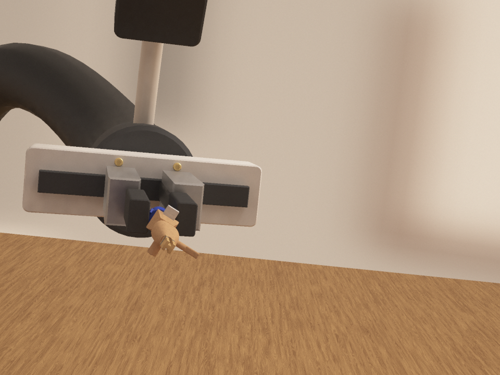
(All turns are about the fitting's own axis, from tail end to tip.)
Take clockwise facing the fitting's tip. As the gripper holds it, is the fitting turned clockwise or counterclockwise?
clockwise
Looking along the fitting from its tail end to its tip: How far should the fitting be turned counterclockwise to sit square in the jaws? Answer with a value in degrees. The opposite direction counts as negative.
-28
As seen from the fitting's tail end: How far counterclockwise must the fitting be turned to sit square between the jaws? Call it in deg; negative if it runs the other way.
-28
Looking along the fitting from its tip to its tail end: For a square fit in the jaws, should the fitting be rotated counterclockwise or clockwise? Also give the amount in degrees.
counterclockwise, 28 degrees
